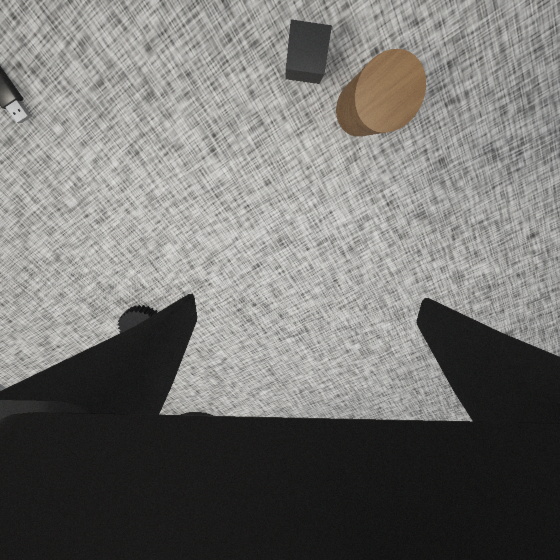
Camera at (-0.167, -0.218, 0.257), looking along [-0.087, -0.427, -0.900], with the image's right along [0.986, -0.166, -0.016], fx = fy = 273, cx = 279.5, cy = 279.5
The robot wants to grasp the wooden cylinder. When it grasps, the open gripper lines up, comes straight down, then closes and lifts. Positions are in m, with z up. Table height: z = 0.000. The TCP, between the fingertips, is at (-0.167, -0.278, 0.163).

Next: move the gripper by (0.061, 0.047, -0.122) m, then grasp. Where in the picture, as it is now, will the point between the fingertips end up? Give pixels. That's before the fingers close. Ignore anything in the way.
(371, 150)

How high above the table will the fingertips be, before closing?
0.041 m

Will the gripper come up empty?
Yes

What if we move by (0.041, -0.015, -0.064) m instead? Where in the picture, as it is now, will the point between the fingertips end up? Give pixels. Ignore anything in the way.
(368, 265)

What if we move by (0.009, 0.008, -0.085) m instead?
(309, 229)

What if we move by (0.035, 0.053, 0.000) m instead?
(398, 149)

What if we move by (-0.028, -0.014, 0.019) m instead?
(241, 378)
